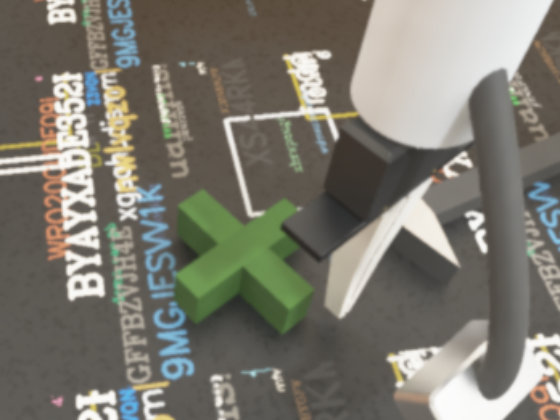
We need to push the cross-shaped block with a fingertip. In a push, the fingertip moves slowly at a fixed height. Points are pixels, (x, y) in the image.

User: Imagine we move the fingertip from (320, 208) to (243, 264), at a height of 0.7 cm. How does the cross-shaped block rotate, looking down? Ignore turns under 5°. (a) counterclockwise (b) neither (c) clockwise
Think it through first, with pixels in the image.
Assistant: In the image, it goes mostly left.
The center of mass is at (241, 259). Projected to the push's height, it's at (240, 266).
The push's line passes through the center of mass.
Pushing left, through the center of mass, slides it with almost no turn.
Answer: b
